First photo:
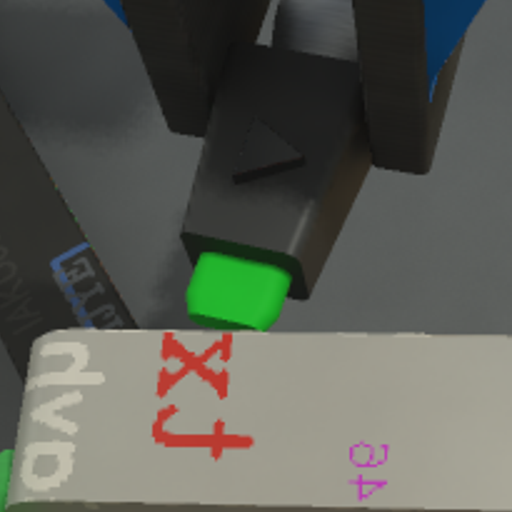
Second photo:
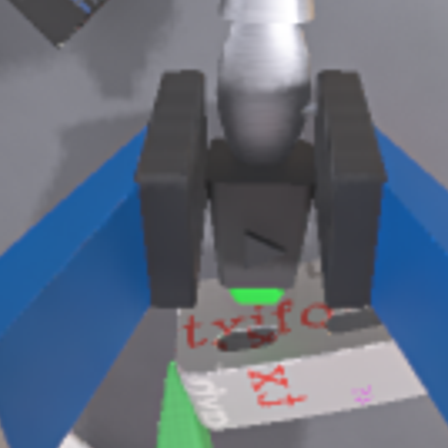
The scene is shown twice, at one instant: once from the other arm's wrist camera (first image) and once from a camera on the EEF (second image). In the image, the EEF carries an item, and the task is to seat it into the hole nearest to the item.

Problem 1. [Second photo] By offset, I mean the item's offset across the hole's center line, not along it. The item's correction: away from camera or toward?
Toward the camera.
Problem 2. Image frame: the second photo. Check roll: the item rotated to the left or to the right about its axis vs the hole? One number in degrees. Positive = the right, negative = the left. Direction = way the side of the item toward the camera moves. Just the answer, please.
-2
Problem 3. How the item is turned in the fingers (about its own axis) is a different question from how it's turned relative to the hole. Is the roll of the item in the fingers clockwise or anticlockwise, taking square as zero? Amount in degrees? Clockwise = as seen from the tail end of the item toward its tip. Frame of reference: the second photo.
0°
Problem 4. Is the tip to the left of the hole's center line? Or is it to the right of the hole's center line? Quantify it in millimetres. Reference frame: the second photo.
right, 4.0 mm
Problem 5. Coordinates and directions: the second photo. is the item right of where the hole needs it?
yes
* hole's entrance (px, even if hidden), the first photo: [182, 360]
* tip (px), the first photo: [224, 325]
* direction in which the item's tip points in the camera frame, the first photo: [-0.27, 0.88, -0.39]
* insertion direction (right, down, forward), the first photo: [-0.03, 0.91, -0.41]
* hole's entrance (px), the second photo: [247, 338]
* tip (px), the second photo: [256, 298]
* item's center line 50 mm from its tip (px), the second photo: [264, 61]
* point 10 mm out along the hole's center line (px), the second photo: [235, 302]
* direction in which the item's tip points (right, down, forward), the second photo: [-0.03, 0.90, 0.43]
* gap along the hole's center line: 6.1 mm
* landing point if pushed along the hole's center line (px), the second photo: [262, 320]
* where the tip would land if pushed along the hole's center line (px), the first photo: [219, 378]
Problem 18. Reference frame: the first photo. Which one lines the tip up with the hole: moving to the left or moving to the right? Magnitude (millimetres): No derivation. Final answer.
left, 4.1 mm
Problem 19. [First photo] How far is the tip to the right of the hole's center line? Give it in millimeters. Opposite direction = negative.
4.1
